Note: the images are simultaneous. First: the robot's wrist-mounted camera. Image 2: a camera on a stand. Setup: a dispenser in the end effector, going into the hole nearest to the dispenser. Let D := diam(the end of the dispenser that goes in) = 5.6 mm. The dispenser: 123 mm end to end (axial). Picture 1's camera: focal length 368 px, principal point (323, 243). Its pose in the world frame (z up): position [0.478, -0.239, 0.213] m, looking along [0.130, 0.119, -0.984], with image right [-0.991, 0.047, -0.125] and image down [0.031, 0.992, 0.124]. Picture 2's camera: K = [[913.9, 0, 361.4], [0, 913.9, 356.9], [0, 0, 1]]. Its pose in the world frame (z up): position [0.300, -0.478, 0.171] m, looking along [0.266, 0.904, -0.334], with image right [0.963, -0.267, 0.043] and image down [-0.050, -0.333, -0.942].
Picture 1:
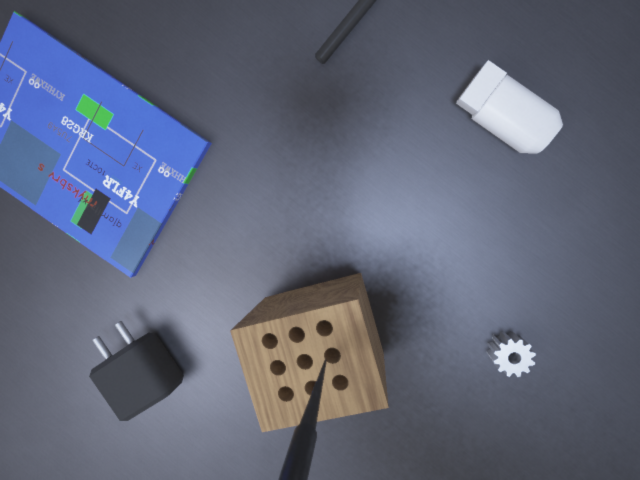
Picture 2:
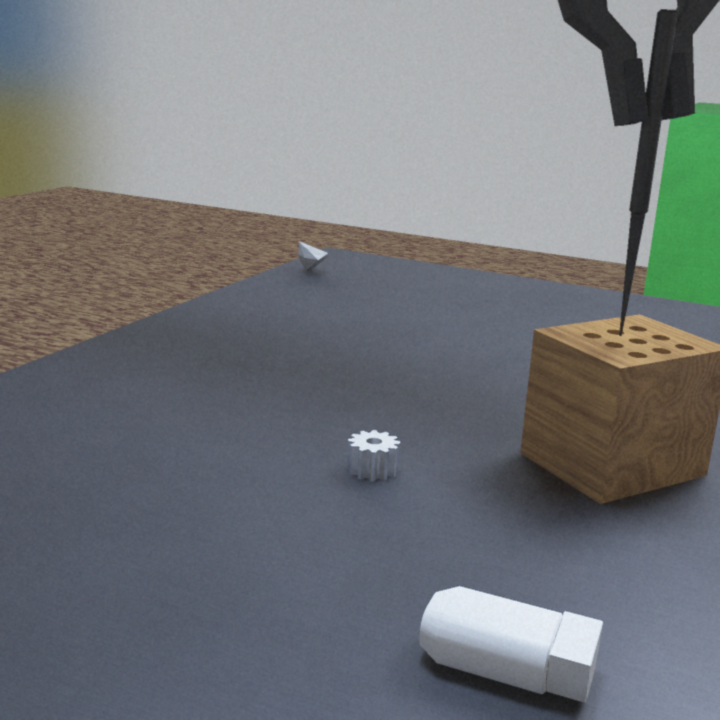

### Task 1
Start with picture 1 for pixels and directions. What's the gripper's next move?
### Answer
Move the dispenser 2.4 mm right and 1.5 mm closer to the camera. Then slide it straight in.
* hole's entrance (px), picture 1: (332, 355)
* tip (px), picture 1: (325, 360)
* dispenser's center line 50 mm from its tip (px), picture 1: (305, 432)
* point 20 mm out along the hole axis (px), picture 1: (327, 377)
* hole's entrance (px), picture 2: (614, 345)
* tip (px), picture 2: (620, 335)
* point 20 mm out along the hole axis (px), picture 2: (621, 297)
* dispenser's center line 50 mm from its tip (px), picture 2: (638, 212)
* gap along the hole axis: 3.5 mm
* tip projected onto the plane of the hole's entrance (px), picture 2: (619, 344)
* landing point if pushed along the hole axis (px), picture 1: (326, 357)

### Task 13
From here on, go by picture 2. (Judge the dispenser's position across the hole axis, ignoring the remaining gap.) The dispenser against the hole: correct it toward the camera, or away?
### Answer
toward the camera

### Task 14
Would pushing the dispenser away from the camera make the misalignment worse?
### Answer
Yes
